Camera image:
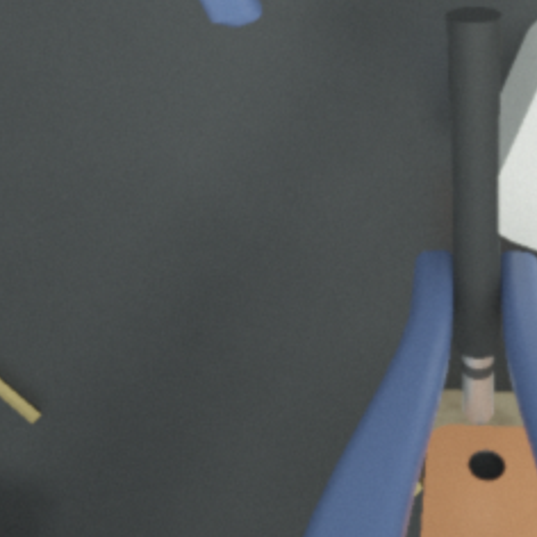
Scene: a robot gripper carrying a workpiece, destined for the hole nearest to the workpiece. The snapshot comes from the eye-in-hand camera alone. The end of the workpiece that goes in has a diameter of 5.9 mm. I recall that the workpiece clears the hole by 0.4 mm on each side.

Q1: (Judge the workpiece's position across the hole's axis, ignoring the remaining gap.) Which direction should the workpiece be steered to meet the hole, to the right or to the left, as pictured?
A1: It should be steered to the right.

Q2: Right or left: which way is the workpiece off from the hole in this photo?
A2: It's off to the left.

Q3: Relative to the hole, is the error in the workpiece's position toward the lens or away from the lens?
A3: Away from the lens

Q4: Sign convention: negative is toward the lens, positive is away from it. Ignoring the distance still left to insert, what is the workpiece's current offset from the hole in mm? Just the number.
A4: 3.4
